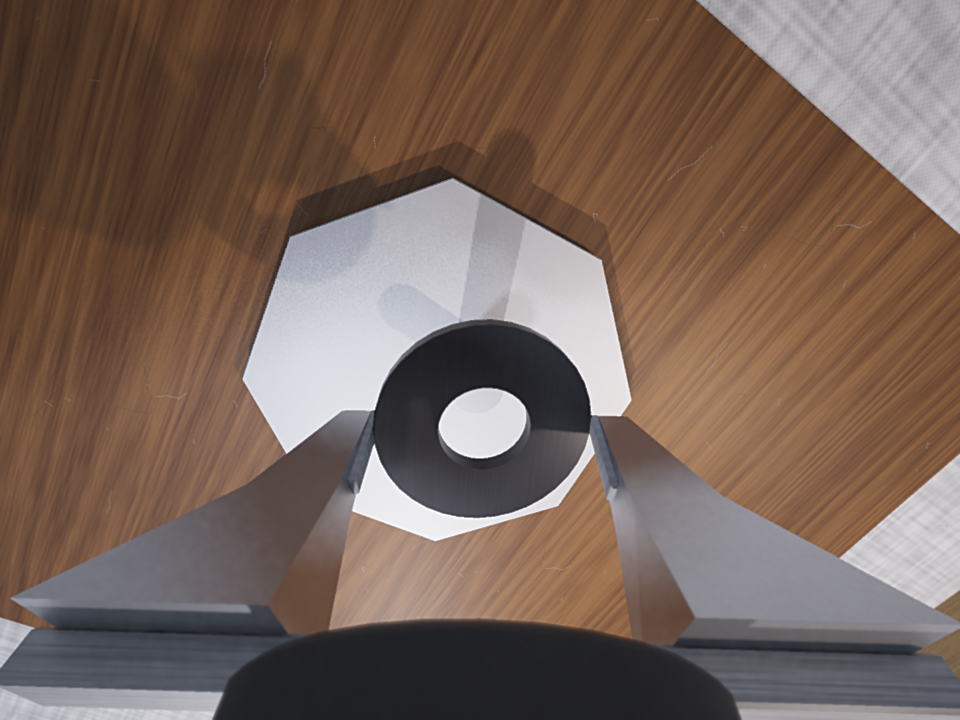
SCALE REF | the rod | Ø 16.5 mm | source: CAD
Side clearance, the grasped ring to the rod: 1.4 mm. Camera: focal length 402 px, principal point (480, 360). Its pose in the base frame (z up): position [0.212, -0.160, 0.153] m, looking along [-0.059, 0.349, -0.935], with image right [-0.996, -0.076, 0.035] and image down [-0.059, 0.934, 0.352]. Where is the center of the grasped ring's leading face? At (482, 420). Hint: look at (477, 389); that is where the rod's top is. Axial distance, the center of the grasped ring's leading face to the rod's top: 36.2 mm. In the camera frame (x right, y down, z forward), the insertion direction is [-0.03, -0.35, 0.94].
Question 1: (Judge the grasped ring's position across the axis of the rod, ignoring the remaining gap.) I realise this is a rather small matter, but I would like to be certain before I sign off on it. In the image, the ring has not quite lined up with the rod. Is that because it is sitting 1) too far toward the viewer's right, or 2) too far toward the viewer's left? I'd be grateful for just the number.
1

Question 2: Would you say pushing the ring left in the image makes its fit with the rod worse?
No

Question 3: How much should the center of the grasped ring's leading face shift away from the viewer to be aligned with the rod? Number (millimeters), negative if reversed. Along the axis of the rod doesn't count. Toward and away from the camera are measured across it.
9.4

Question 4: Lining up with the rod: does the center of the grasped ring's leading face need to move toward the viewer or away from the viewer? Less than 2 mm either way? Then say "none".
away

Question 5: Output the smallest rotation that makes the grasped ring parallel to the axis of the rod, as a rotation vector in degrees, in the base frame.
[0, 4, 0]

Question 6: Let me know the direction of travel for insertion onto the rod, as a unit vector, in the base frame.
[0.00, 0.00, -1.00]

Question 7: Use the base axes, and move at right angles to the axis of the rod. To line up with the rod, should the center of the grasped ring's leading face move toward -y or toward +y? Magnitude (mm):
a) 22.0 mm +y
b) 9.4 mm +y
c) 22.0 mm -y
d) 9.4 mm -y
b

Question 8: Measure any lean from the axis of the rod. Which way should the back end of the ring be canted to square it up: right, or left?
It should be canted left.

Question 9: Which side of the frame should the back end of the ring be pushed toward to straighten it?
Left

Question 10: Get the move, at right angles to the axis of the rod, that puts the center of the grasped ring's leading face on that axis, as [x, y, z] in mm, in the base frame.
[-0.6, 9.4, 0.0]
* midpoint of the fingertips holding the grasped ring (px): (484, 418)
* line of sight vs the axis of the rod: 24.9°
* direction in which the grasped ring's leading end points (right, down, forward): [-0.10, -0.35, 0.93]
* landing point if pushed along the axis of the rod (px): (477, 361)
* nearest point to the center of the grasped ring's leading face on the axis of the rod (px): (481, 457)
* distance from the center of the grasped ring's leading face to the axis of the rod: 9.5 mm
